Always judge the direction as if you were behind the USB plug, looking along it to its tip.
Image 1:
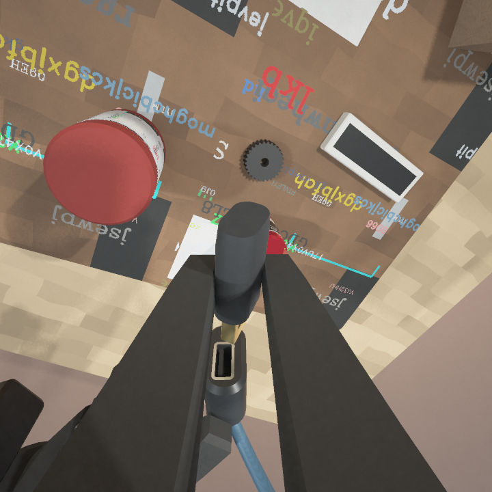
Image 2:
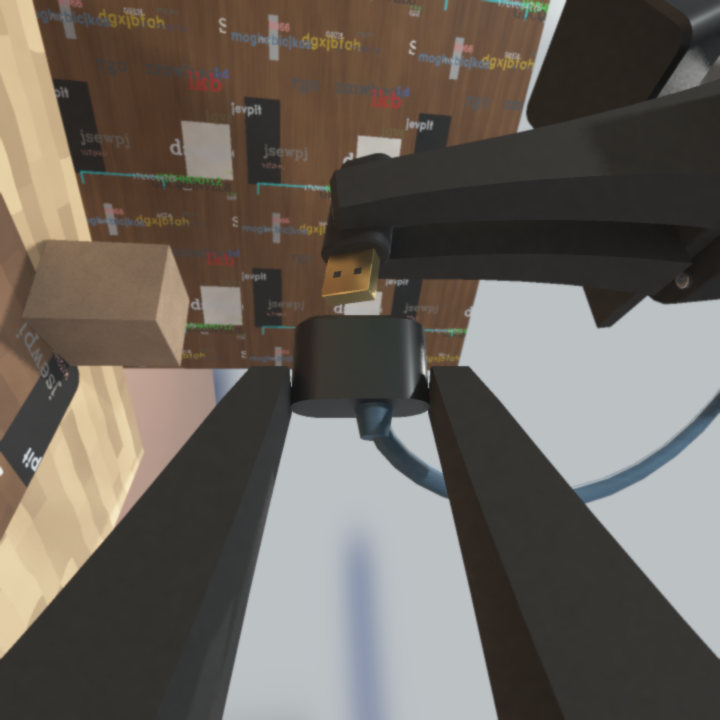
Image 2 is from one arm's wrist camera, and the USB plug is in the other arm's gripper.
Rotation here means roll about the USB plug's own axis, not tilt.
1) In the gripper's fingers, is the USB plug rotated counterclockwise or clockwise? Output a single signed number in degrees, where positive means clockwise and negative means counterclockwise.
24
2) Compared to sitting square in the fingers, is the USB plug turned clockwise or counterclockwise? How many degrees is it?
clockwise, 24°
